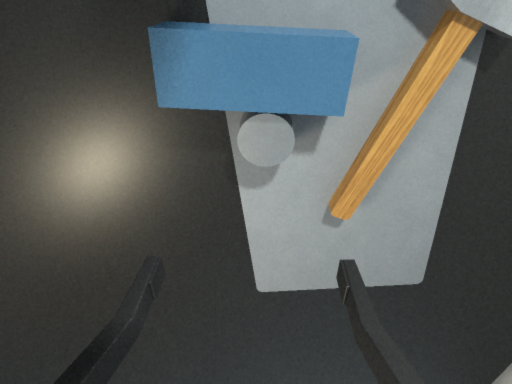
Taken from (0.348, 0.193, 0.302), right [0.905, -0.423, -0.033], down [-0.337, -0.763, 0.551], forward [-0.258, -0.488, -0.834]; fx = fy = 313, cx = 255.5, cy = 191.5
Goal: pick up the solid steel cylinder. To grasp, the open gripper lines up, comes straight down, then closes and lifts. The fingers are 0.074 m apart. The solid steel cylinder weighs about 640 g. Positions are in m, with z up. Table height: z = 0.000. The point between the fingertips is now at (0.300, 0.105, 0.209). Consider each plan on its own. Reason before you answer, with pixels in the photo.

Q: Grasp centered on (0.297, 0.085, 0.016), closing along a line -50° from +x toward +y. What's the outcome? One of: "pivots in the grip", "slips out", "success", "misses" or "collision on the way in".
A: Open fingertips: (230, 116) and (299, 147)
Their height above the table: 0.016 m
Way in: clear.
The fingers overlap it by 0.022 m from their tips.
Width at the pads: 0.052 m
Once gripped, the pads press on it head-on.
Weight: about 640 g
Center of mass: (266, 133), 0.000 m horizontally from the middle of where it's gripped
The pads can hold that.
Answer: success

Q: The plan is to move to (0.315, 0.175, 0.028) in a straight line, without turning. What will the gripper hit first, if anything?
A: Path of the gripper's tip: (249, 266) to (239, 31)
Height above the table: 0.209 m to 0.028 m
After 0.175 m, a finger hits the plastic block at (290, 36).
Answer: The plastic block

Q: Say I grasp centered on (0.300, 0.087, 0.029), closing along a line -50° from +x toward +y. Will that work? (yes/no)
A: Open fingertips: (230, 118) and (302, 150)
Their height above the table: 0.029 m
Way in: clear.
The fingers overlap it by 0.008 m from their tips.
Width at the pads: 0.052 m
Once gripped, the pads press on it head-on.
Weight: about 640 g
Center of mass: (266, 133), 0.003 m horizontally from the middle of where it's gripped
The pads can hold that.
Answer: yes

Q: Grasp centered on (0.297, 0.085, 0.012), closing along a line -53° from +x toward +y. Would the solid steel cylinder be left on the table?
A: Open fingertips: (232, 113) and (297, 147)
Their height above the table: 0.012 m
Way in: clear.
The fingers overlap it by 0.026 m from their tips.
Width at the pads: 0.052 m
Once gripped, the pads press on it head-on.
Weight: about 640 g
Center of mass: (266, 133), 0.001 m horizontally from the middle of where it's gripped
The pads can hold that.
Answer: No.

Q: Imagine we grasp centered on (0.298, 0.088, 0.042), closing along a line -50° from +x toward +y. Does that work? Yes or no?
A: Open fingertips: (226, 123) and (301, 156)
Their height above the table: 0.042 m
Way in: clear.
Between the pads: nothing. They close 0.005 m short of it.
Answer: No

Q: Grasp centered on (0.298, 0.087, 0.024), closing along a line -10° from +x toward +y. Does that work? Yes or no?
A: Open fingertips: (228, 142) and (304, 124)
Their height above the table: 0.024 m
Way in: clear.
The fingers overlap it by 0.014 m from their tips.
Width at the pads: 0.052 m
Once gripped, the pads press on it head-on.
Weight: about 640 g
Center of mass: (266, 133), 0.002 m horizontally from the middle of where it's gripped
The pads can hold that.
Answer: Yes

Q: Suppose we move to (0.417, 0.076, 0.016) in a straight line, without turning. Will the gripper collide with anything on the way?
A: Path of the gripper's tip: (249, 266) to (392, 89)
Height above the table: 0.209 m to 0.016 m
After 0.192 m, a finger hits the plastic block at (334, 110).
Answer: Yes.
